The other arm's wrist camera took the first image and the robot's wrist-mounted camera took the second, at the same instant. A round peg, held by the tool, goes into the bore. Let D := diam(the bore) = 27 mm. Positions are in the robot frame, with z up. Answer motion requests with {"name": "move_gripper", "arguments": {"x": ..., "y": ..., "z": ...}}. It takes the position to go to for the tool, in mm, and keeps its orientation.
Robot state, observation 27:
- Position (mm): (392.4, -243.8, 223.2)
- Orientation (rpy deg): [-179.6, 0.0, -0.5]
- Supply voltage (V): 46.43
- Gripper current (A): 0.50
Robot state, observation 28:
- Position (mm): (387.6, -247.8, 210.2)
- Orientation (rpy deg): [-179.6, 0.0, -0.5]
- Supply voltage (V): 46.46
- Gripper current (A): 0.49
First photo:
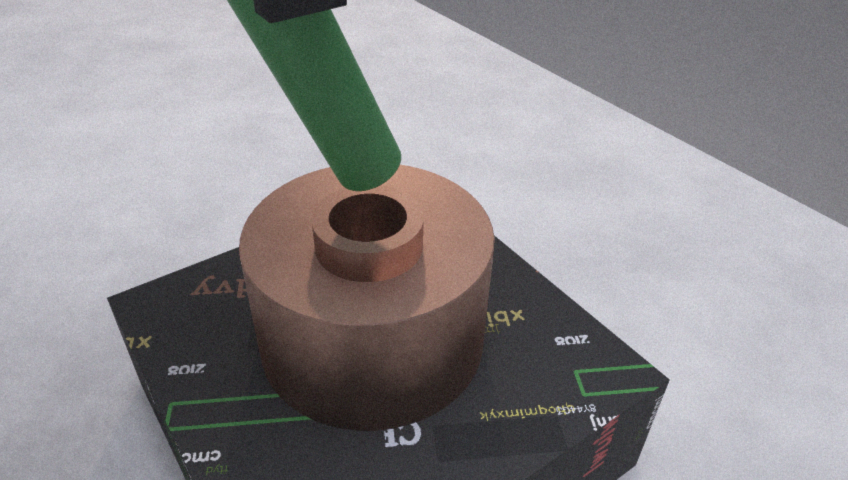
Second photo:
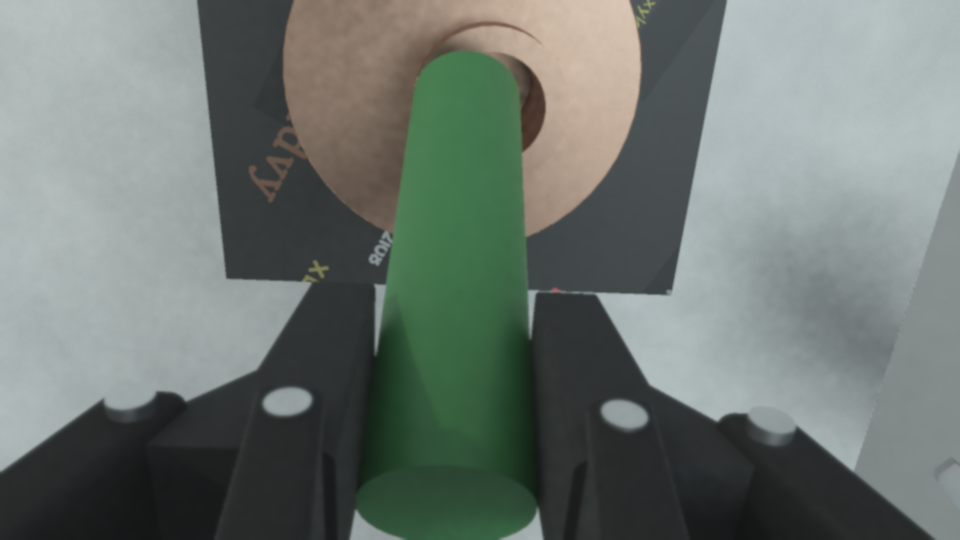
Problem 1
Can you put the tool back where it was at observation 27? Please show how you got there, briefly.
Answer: Now at (387.6, -247.8, 210.2)
Move by (4.8, 4.0, 13.0)
x: 387.6 + 4.8 = 392.4
y: -247.8 + 4.0 = -243.8
z: 210.2 + 13.0 = 223.2
Answer: {"name": "move_gripper", "arguments": {"x": 392.4, "y": -243.8, "z": 223.2}}

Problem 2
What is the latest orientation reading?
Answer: [-179.6, 0.0, -0.5]

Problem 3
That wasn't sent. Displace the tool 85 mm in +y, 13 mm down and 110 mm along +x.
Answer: {"name": "move_gripper", "arguments": {"x": 497.6, "y": -162.8, "z": 197.2}}
